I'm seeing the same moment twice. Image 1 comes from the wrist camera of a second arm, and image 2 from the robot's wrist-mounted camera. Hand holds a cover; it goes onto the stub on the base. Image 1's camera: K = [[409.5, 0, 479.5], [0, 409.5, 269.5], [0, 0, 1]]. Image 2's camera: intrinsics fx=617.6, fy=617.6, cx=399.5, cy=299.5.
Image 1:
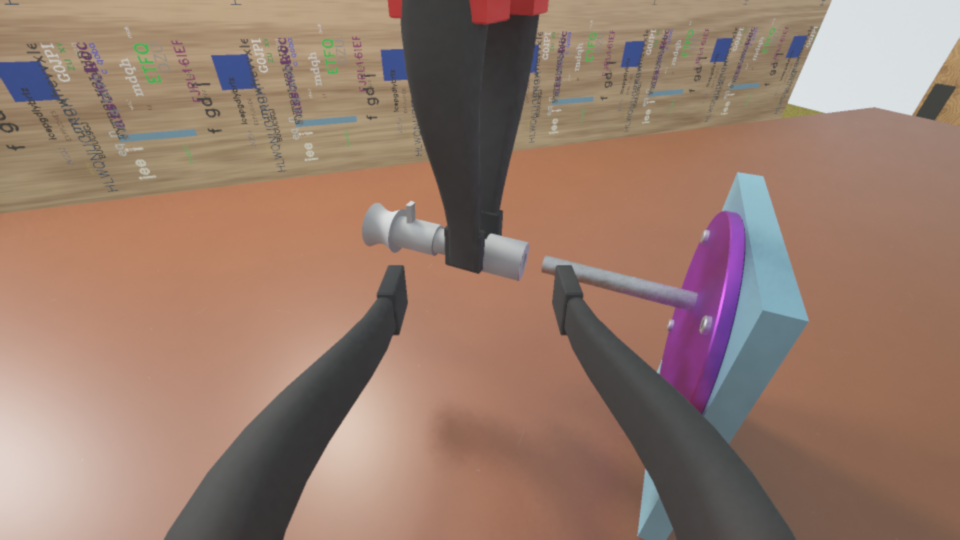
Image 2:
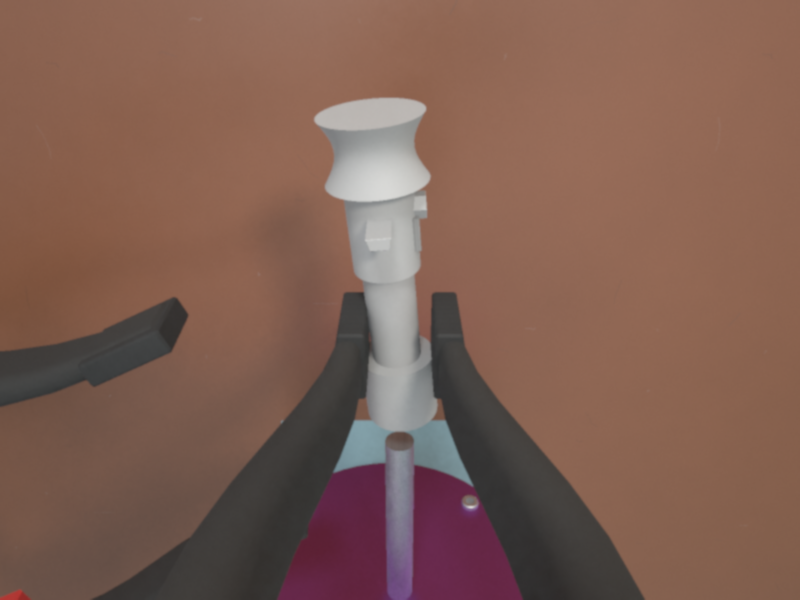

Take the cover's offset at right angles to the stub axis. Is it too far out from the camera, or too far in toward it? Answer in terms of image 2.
Too far out from the camera, 2.1 mm.

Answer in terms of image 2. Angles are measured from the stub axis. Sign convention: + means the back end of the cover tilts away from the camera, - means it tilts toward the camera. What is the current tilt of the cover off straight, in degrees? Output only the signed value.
-3

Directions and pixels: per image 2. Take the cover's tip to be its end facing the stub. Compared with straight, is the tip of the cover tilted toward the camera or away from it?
The tip is tilted 3° away from the camera.

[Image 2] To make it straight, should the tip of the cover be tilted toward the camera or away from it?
The tip should be tilted 3° toward the camera.

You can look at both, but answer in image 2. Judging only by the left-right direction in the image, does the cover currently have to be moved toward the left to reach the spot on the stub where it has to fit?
Yes

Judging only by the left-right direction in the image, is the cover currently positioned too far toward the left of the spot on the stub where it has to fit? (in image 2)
No

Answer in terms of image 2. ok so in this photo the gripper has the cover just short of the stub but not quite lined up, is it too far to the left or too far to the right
too far to the right

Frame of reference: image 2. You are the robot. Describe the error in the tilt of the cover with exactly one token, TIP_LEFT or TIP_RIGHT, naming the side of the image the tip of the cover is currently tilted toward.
TIP_RIGHT

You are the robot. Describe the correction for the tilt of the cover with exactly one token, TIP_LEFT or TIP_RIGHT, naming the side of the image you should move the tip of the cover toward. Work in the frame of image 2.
TIP_LEFT

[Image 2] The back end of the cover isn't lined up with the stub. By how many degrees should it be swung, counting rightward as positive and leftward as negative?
+5°
